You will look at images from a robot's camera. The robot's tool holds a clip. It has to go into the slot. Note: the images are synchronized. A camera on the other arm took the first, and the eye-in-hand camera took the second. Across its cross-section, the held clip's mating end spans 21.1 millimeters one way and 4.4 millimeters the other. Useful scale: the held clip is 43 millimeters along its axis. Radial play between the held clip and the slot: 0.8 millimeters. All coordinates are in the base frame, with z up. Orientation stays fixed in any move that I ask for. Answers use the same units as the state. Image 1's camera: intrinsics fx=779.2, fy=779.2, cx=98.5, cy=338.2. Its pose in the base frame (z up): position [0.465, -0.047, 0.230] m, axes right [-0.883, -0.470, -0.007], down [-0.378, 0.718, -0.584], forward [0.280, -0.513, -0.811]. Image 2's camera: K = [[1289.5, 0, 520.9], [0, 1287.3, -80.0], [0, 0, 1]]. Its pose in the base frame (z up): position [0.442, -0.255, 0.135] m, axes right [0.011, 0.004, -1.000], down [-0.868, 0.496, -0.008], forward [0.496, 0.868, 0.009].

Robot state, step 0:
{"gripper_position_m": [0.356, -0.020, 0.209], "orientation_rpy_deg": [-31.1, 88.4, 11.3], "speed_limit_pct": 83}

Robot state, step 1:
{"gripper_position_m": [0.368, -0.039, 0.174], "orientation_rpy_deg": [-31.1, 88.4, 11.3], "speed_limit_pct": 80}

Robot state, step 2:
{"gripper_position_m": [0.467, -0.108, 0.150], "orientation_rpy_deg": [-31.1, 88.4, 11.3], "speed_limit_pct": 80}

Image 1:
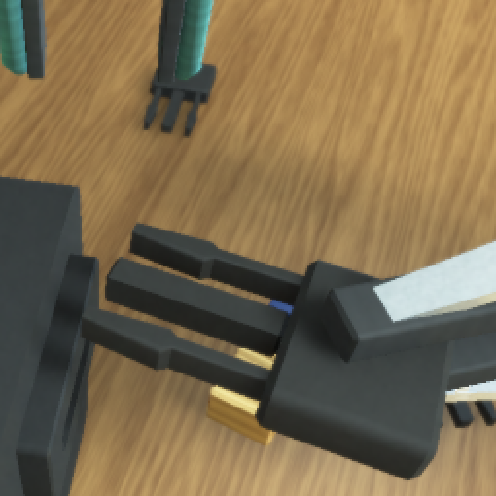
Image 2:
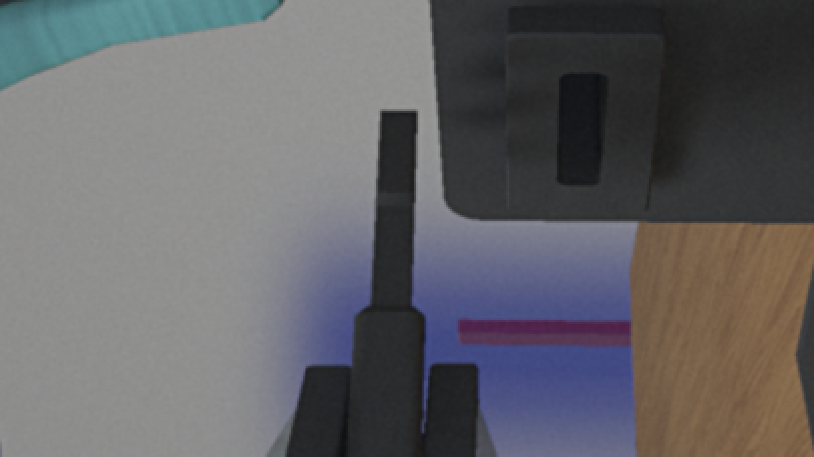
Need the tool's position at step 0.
[0.356, -0.020, 0.209]

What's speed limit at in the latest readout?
80%
